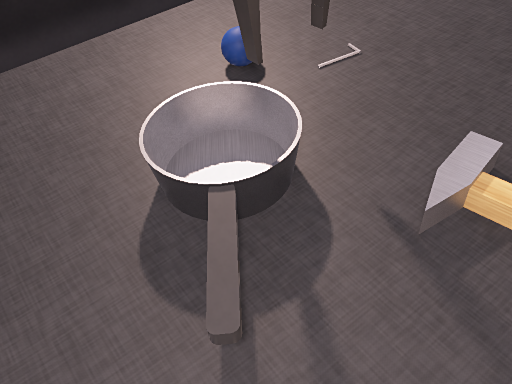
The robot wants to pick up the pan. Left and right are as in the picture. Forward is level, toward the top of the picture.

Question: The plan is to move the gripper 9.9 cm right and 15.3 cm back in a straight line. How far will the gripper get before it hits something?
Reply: All the way
